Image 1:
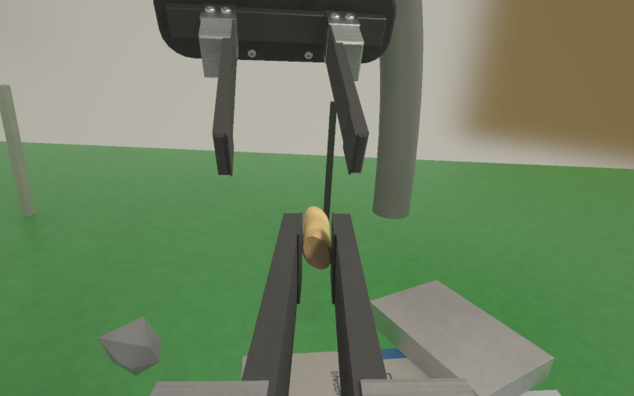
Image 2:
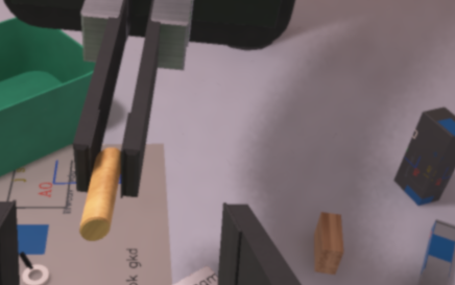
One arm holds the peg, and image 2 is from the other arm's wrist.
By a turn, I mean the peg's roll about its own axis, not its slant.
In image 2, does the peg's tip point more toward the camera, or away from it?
toward

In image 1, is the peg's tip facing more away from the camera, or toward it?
away

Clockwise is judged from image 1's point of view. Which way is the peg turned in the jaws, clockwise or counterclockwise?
counterclockwise
